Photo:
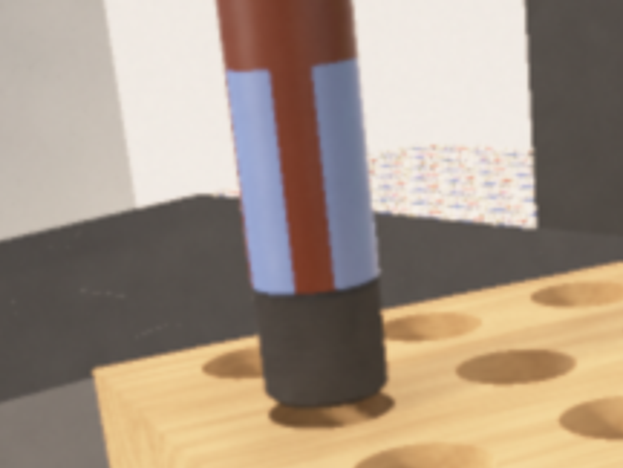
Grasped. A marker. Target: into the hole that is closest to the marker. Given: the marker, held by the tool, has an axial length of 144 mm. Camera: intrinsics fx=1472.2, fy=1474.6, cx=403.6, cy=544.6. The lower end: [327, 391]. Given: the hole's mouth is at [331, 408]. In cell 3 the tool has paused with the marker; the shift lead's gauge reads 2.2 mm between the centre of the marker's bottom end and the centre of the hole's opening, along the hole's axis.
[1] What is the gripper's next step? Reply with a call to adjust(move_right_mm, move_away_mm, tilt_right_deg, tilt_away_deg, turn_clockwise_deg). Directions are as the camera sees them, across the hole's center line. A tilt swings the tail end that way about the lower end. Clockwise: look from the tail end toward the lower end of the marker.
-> adjust(0.2, 0.0, 0, 0, 0)
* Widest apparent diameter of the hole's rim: 128 px
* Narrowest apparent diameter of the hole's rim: 39 px
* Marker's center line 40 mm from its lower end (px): [290, 54]
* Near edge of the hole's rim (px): [333, 428]
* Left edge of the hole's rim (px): [267, 415]
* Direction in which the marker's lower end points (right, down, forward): [0.09, 0.92, 0.39]
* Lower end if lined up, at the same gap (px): [329, 391]
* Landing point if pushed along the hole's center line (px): [329, 408]
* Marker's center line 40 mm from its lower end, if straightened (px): [290, 54]
